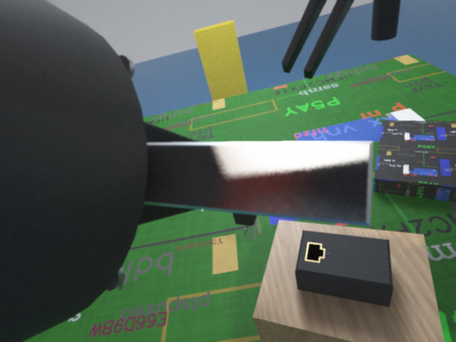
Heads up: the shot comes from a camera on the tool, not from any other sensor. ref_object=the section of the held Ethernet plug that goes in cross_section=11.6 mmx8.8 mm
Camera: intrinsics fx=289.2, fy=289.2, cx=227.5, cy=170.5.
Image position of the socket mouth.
(313, 252)
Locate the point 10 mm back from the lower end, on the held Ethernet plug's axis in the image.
(249, 221)
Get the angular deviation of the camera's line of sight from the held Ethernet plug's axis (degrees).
42°
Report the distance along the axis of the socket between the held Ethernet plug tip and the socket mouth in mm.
11 mm
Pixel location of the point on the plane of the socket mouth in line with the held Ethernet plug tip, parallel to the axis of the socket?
(255, 243)
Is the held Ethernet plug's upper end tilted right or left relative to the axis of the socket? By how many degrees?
0°
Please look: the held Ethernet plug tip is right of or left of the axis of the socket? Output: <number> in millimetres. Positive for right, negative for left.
-34
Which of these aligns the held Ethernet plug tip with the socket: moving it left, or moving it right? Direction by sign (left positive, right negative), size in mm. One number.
-34
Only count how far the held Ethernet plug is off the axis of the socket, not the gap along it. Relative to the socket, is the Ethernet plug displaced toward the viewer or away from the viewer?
Away from the viewer
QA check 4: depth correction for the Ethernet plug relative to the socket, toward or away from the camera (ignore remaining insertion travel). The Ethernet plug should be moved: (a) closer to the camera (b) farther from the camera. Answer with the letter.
a
